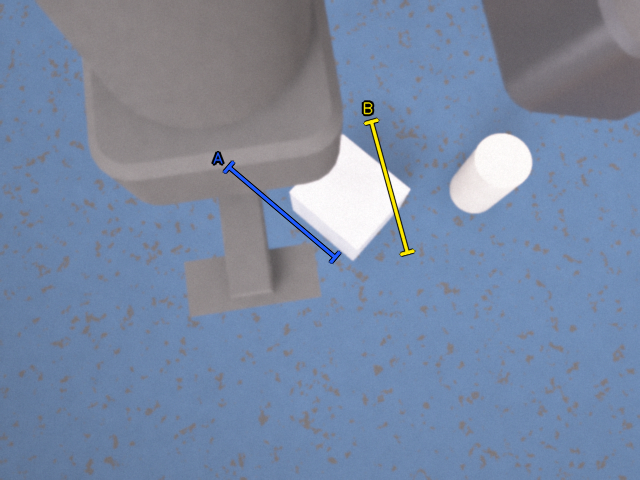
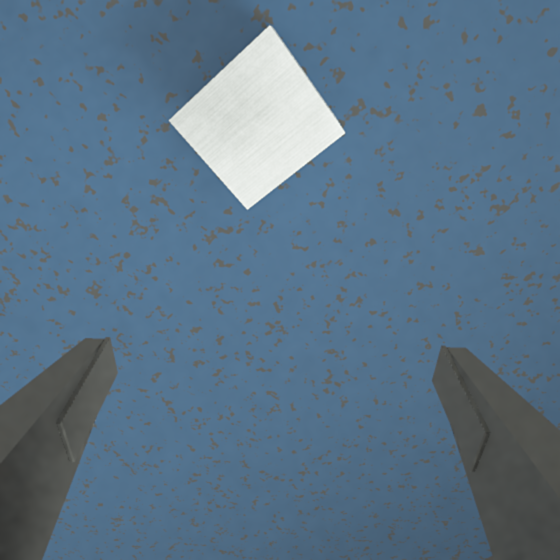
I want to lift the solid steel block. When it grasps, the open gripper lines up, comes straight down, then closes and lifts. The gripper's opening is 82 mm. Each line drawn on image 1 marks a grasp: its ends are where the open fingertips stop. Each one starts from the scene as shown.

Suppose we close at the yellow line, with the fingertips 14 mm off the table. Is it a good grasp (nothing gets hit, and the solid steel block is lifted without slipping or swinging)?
No.

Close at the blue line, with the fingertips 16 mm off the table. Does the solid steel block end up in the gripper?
No.
